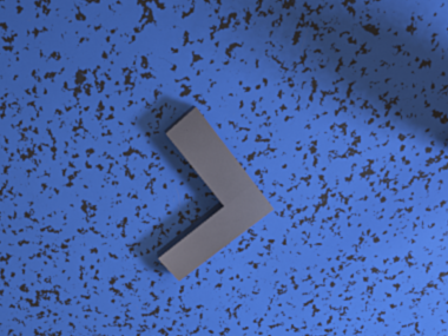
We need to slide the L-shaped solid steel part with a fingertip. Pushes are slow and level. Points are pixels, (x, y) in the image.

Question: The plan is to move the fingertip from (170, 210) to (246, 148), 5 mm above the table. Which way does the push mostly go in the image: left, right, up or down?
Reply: right

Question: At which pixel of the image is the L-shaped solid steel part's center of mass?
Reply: (211, 200)

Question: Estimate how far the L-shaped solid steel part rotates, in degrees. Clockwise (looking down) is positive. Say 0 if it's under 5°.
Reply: 17
